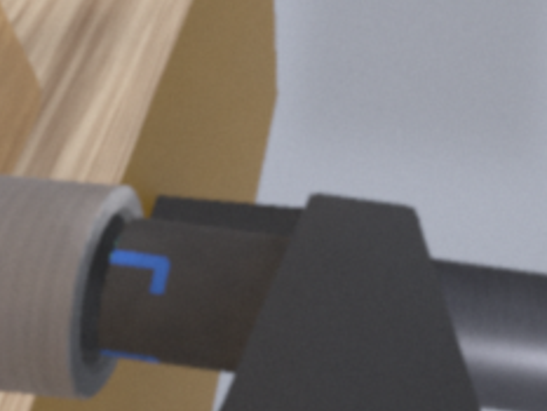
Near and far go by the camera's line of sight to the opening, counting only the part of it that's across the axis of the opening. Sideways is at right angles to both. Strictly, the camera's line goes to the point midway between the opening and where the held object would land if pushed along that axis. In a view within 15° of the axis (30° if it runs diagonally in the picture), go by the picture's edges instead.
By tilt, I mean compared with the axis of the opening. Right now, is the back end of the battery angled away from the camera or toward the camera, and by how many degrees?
Away from the camera, 3 degrees

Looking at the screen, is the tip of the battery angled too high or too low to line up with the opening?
Too high

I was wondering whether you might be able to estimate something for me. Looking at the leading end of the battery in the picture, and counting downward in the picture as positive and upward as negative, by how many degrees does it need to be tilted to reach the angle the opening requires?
+2°

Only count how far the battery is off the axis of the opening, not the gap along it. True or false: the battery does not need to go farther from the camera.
False

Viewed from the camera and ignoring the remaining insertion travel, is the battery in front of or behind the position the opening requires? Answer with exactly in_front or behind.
in_front

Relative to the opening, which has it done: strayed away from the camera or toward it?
toward

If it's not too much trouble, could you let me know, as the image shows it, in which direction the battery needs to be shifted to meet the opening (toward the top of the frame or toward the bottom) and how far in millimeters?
Toward the bottom of the frame, 0.7 mm

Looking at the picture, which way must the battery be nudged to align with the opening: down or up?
Down

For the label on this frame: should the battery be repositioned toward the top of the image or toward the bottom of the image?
Bottom
